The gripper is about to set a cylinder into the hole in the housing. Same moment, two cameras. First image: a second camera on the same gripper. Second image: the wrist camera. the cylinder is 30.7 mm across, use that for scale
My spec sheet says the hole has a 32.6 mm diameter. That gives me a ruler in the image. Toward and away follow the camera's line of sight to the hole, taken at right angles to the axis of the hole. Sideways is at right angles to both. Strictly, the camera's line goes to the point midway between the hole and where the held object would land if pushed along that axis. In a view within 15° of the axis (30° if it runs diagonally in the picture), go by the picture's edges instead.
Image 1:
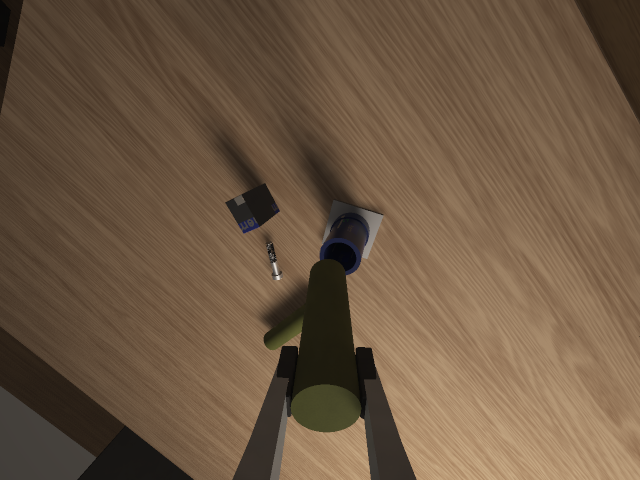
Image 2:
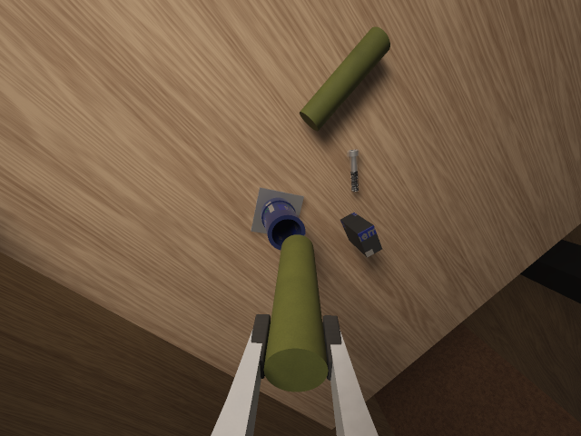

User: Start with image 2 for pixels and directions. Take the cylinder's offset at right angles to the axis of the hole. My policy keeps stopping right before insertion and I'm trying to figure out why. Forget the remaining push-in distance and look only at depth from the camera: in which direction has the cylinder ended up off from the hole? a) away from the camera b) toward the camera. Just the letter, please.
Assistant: a
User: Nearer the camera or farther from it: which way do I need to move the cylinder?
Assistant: Nearer the camera.
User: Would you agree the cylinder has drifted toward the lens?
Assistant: No
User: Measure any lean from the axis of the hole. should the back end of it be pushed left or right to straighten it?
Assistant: right
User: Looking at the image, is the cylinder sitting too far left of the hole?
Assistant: No
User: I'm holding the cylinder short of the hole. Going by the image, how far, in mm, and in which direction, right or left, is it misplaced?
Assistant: 2.5 mm, right
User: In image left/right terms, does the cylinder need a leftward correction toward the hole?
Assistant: Yes
